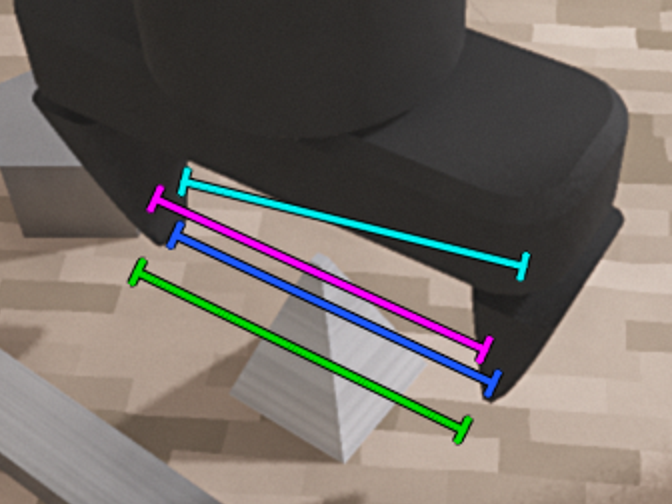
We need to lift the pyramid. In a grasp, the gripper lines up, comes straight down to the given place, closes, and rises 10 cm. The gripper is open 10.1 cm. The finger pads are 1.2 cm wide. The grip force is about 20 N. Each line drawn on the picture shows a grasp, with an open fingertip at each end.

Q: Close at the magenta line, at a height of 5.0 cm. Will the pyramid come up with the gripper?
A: Yes
